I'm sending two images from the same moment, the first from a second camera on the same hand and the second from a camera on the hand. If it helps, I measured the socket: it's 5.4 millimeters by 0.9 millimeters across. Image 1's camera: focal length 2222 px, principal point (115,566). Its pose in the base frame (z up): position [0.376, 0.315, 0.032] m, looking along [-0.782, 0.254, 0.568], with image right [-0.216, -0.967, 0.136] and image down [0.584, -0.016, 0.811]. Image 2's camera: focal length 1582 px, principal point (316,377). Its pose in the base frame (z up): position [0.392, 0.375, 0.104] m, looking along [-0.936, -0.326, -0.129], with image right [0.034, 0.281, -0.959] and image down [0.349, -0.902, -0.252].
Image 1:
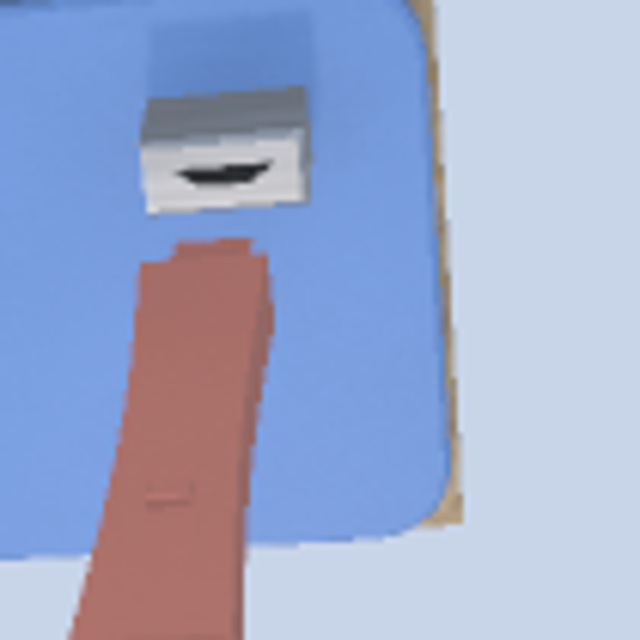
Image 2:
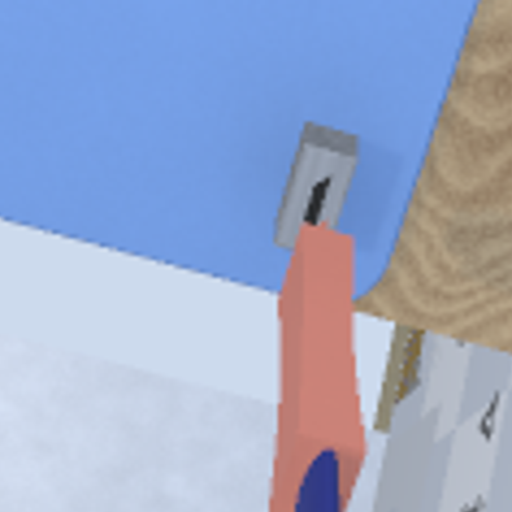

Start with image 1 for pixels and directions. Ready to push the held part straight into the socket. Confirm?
Yes. It's lined up and straight, so guide it straight in.
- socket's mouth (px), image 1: (224,175)
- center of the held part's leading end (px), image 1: (214,243)
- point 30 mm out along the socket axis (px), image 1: (188,441)
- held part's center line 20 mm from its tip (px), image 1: (189,428)
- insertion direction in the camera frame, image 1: [0.10, -0.58, 0.81]
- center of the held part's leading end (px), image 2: (315,241)
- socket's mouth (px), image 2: (315,204)
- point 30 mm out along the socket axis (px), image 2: (315,353)
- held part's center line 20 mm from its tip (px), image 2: (315,346)
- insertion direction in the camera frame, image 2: [0.00, -0.46, 0.89]
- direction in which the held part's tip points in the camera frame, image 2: [0.00, -0.46, 0.89]
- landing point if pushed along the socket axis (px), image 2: (315,203)
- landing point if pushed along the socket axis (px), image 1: (223,175)
